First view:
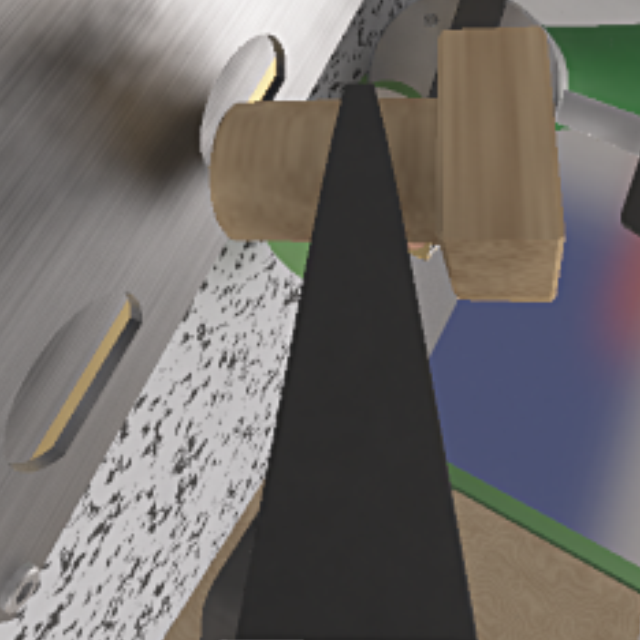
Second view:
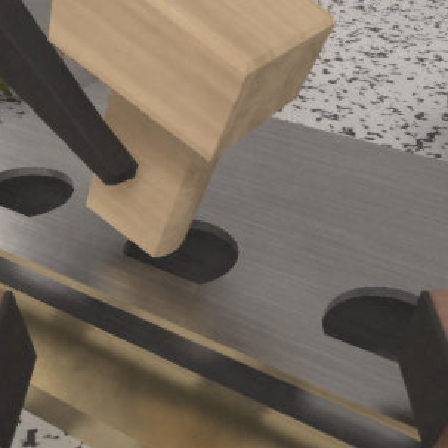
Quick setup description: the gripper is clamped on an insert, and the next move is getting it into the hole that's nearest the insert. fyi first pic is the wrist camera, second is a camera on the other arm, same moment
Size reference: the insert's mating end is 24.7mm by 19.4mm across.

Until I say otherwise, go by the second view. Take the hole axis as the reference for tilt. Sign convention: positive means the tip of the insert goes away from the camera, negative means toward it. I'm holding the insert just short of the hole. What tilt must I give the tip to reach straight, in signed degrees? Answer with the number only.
-13
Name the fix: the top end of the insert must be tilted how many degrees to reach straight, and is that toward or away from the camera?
13 degrees away from the camera
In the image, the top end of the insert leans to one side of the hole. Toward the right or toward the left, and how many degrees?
Toward the right, 18°
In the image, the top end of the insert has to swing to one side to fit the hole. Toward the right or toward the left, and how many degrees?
Toward the left, 18°
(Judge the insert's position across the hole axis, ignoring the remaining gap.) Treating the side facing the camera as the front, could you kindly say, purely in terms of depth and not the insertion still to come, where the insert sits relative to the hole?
Behind it
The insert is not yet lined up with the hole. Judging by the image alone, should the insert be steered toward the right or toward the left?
Toward the right
